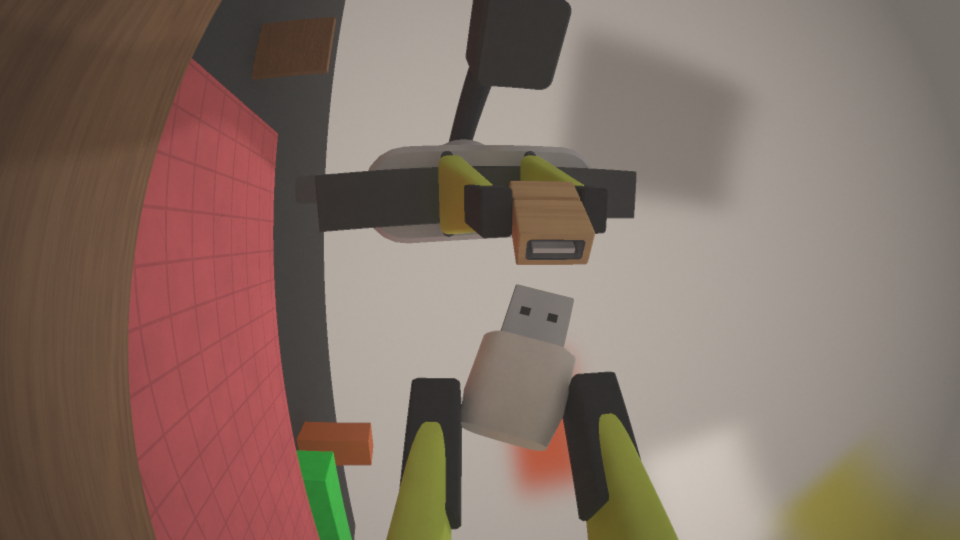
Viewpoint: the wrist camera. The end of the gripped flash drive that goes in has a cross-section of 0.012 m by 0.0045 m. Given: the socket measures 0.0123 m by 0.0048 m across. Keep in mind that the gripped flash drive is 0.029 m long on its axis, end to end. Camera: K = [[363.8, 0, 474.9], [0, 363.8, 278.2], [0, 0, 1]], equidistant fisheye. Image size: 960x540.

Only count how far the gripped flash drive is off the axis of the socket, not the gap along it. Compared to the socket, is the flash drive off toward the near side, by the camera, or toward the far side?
Toward the far side, 1.0 mm.
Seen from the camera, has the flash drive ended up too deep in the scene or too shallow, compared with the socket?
Too deep
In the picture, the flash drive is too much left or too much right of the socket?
Too much left
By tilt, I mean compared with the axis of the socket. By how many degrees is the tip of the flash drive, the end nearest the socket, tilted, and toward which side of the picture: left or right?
21° to the right
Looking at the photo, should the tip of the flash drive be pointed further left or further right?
It should be pointed further left.
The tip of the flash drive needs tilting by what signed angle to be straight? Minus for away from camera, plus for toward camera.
-4°
